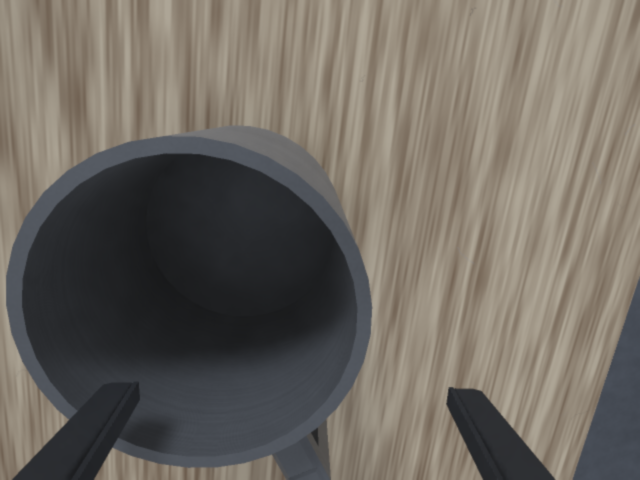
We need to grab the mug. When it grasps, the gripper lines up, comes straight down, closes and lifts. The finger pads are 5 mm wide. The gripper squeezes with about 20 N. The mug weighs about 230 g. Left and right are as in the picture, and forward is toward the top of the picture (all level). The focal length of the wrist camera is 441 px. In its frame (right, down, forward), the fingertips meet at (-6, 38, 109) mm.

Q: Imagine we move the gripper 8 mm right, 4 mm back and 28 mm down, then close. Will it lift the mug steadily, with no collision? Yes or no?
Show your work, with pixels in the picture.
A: Open fingertips: (200, 346) and (443, 351)
Their height above the table: 57 mm
Way in: clear.
The fingers overlap it by 28 mm from their tips.
Width at the pads: 6 mm
Once gripped, the pads press on it about 25° from head-on.
Weight: about 230 g
Center of mass: (236, 269), 35 mm horizontally from the middle of where it's gripped
That's more twist than the pads can resist.
Answer: No

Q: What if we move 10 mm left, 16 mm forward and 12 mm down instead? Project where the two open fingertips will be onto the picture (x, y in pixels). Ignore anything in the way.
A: (110, 309) and (399, 316)

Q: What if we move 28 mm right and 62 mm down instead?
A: (271, 290) and (467, 295)
